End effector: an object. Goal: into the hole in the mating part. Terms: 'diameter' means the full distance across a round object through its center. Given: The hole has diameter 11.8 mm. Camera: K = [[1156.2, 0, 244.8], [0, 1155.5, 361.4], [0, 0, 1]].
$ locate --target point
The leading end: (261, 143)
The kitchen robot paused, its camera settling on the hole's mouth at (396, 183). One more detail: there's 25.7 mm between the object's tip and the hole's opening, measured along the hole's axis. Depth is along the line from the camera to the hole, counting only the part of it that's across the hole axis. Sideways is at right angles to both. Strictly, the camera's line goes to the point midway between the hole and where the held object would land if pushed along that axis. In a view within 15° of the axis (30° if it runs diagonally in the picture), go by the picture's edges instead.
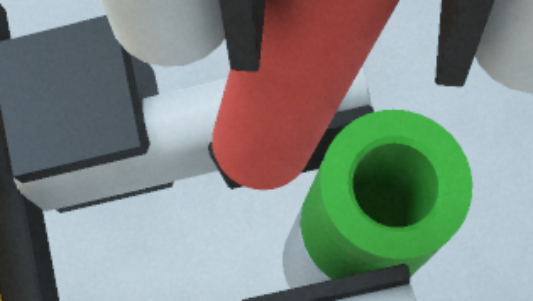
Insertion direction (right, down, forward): [-0.08, 0.14, 0.99]
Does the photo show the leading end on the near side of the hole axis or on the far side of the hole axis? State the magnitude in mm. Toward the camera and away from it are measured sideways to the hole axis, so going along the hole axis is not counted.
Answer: Near side, 12 mm
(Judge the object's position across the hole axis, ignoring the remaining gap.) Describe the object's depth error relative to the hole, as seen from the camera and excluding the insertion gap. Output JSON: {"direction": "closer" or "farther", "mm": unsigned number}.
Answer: {"direction": "closer", "mm": 12}
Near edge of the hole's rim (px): (378, 221)
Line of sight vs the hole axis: 20°
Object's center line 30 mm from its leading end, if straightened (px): (292, 29)
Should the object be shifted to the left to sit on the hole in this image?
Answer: No
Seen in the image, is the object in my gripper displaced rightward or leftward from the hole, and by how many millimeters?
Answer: Leftward, 17 mm
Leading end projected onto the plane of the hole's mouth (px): (243, 205)
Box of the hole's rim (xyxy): [353, 141, 439, 225]
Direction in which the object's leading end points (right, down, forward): [-0.12, 0.13, 0.98]
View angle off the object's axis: 20°
